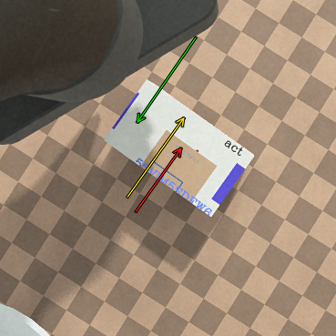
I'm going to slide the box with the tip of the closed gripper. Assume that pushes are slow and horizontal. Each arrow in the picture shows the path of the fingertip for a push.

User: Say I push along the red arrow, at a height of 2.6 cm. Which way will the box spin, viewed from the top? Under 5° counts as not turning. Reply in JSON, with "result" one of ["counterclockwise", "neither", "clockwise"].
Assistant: {"result": "neither"}
